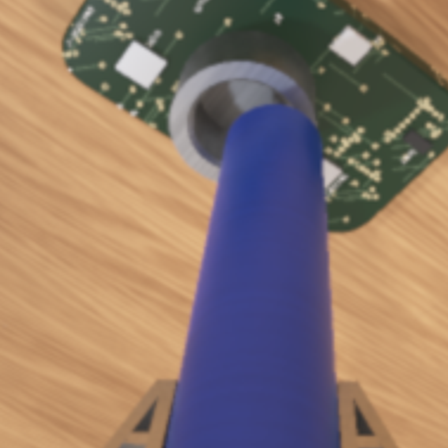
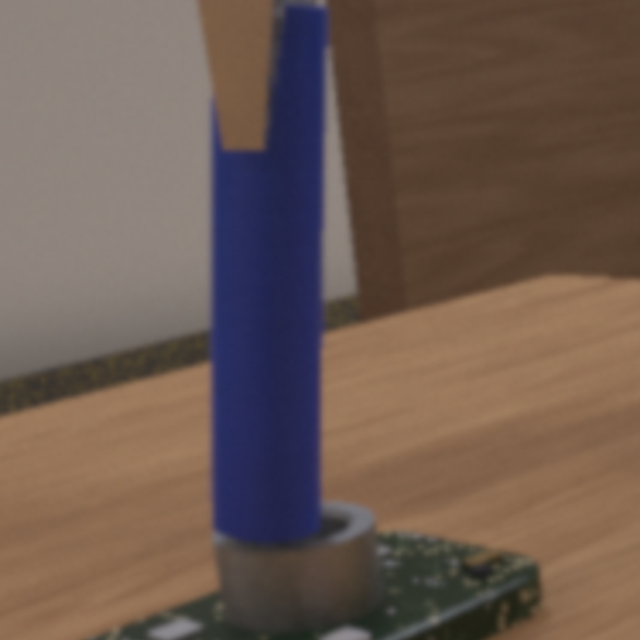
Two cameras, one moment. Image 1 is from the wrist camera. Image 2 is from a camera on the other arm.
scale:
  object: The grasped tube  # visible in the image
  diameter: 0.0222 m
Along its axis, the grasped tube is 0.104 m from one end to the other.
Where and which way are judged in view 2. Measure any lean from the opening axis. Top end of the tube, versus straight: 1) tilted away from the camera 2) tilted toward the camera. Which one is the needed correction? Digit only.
1

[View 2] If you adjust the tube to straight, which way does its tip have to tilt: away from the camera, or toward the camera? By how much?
Toward the camera, 2.1 degrees

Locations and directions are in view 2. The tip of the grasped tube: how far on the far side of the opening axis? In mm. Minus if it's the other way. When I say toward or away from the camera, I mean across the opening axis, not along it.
-6.2

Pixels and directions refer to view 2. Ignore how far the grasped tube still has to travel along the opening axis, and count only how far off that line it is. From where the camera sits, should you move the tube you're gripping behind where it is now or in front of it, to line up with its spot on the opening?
Behind
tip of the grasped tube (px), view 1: [273, 148]
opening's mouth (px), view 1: [242, 127]
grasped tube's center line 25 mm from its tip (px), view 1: [270, 203]
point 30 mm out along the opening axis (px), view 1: [231, 208]
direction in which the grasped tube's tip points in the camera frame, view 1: [0.02, -0.47, 0.88]
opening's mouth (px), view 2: [293, 526]
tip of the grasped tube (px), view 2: [266, 524]
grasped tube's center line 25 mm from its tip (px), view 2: [266, 405]
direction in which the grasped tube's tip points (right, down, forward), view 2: [-0.03, 0.98, 0.22]
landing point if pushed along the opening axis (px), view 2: [268, 538]
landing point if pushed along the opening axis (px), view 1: [274, 141]

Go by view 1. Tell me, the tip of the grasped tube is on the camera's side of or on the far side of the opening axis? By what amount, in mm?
2.9 mm to the far side
